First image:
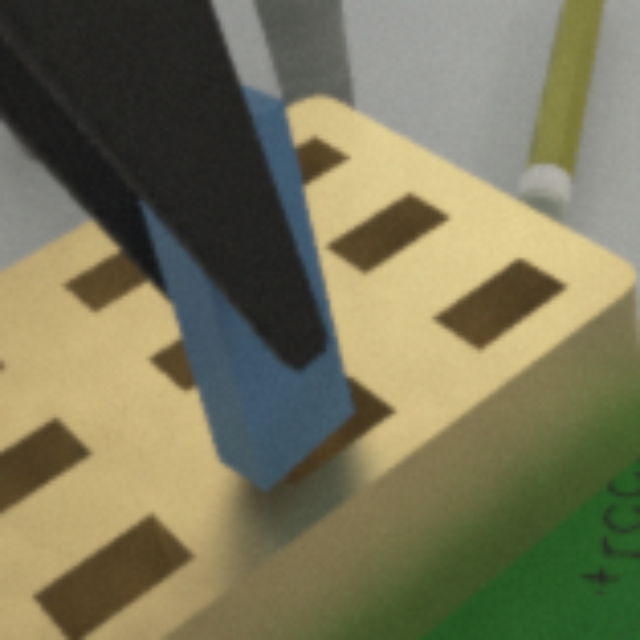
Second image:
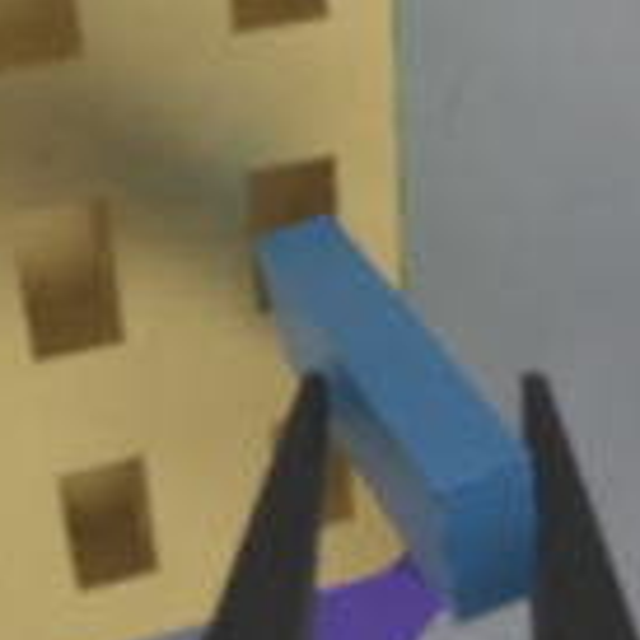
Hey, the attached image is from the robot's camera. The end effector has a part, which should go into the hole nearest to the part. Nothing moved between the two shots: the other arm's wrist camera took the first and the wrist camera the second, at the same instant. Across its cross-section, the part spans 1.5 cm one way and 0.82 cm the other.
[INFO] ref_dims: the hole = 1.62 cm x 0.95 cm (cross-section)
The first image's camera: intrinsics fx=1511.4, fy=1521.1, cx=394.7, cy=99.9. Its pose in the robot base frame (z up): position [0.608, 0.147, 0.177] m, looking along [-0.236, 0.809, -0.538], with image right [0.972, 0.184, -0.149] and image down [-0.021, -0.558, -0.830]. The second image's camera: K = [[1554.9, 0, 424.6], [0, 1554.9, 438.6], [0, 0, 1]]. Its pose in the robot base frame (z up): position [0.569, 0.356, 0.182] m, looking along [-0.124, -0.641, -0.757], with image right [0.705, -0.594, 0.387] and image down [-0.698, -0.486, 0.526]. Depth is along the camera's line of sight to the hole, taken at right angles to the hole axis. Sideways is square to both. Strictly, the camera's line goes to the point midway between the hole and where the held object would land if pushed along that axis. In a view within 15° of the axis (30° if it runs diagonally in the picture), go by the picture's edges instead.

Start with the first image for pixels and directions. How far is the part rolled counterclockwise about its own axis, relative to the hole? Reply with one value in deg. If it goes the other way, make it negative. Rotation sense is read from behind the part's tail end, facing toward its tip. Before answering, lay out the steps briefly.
Across its tip, its midline runs from (242,477) to (330,400)
Matched to the hole, that would run from (237,473) to (336,403)
So it's rolled about 8° counterclockwise
Answer: 8
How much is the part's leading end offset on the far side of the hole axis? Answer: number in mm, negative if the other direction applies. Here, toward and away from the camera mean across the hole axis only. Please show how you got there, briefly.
The first image: tip at (287,438), hole at (322,428)
The second image: tip at (307,288), hole at (296,235)
Let g be the gap along the axis, d the offset away from the first image's camera, and s the offset to the right in the first image
s ≈ -4.3 mm
In the first image it looks 0.0 mm out along the axis: 0.72 g + 0.69 d + 0.01 s = 0.0
In the second image it looks 4.9 mm out along the axis: 0.53 g - 0.71 d - 0.47 s = 4.9
Solving: g = 2.3 mm, d = -2.3 mm
Answer: -2.3
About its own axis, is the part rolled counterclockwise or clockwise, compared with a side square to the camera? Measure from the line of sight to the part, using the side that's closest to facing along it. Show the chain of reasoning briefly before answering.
Across its tip, its midline runs from (242,477) to (330,400)
Square to the camera, that would run from (226,455) to (347,420)
So it's rolled about 34° counterclockwise
Answer: counterclockwise
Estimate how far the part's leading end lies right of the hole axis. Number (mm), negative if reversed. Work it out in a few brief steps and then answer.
Tip at (287,438), hole at (322,428)
Gap along the axis ≈ 2.3 mm
Pushed straight in, it lands at (291,451)
Its miss has a component of 36.0 px left
Scale that way ≈ 8.31 px/mm
Offset = 36.0 / 8.31 = 4.3 mm
Answer: -4.3
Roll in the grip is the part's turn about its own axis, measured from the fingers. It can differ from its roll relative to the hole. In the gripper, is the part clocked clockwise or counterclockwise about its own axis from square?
counterclockwise
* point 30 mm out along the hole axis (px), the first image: (275,235)
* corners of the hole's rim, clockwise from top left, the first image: (247,446), (349,375), (397,411), (292,486)
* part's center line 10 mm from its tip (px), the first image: (271,376)
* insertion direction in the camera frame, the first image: [0.15, 0.83, 0.54]
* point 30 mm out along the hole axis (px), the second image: (407,382)
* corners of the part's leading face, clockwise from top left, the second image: (254,237), (331,212), (356,334), (283,360)
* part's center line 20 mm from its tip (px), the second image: (378,385)
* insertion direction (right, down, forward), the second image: [-0.39, -0.53, 0.76]
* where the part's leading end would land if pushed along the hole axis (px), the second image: (299,277)
